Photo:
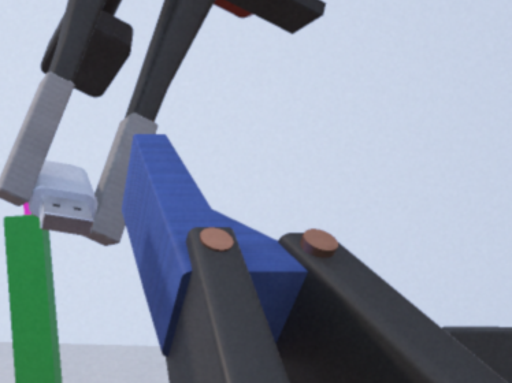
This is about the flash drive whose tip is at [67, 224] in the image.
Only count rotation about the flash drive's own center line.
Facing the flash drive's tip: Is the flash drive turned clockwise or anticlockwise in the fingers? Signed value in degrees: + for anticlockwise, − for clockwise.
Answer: 16.2

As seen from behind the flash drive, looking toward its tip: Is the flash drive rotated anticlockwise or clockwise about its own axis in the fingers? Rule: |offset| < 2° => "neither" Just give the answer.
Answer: Clockwise

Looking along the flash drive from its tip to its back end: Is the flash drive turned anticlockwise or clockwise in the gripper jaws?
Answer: Anticlockwise

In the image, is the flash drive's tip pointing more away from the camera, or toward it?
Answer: Toward

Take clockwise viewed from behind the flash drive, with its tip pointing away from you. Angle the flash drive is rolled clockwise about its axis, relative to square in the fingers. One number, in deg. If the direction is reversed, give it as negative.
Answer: 16.2
